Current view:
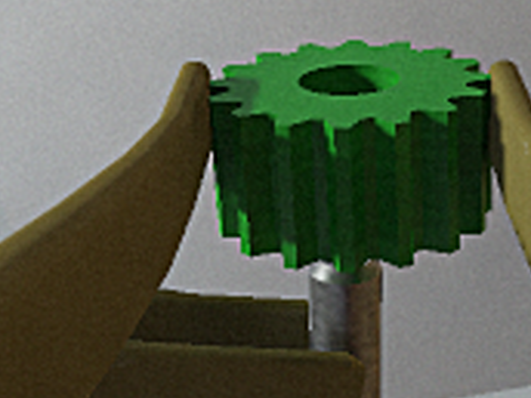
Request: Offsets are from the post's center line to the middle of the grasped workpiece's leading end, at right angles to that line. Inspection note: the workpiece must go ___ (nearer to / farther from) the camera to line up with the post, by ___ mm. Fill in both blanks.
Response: Farther from, 1.8 mm

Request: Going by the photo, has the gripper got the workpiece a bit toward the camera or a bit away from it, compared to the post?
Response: A bit toward the camera, 1.8 mm.

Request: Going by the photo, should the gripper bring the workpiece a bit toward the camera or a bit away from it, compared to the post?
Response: A bit away from the camera, 1.8 mm.

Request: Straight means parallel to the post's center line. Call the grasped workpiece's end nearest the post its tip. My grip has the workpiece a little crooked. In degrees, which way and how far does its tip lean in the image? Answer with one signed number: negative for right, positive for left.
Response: -2°

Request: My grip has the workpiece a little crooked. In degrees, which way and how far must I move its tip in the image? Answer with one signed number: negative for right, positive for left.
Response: 2°

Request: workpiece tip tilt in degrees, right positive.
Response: 2

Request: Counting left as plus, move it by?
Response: 1.0 mm

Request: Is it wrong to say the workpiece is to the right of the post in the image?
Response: No
